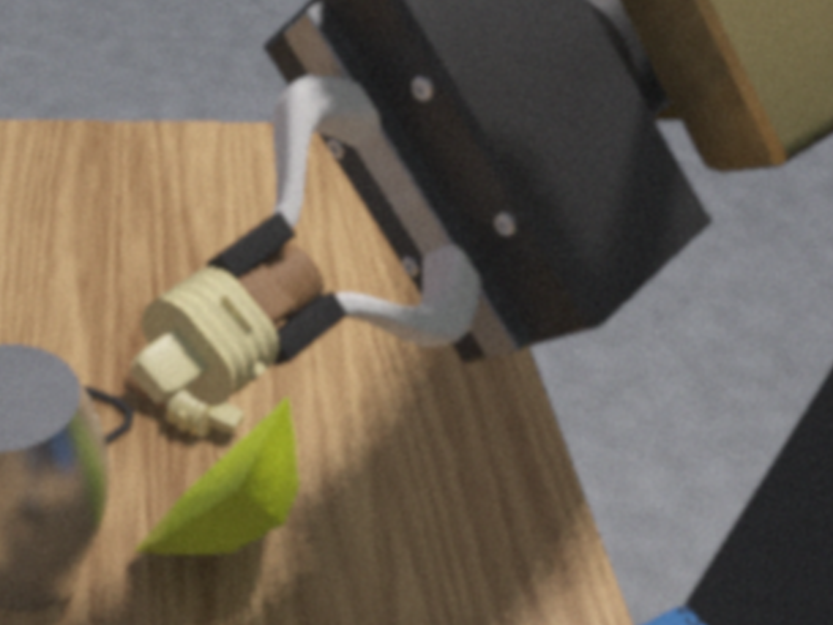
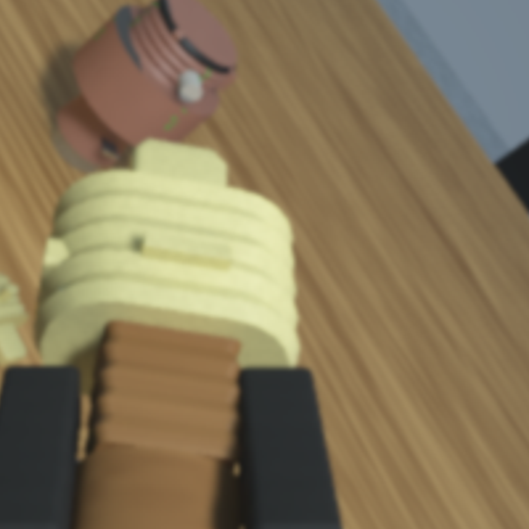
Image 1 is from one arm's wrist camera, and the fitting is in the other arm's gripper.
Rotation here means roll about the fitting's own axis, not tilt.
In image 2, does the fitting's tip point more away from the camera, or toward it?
away
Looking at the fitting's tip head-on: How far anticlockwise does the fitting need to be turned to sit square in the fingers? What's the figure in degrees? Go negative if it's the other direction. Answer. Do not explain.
-10.4
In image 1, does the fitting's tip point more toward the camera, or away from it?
toward
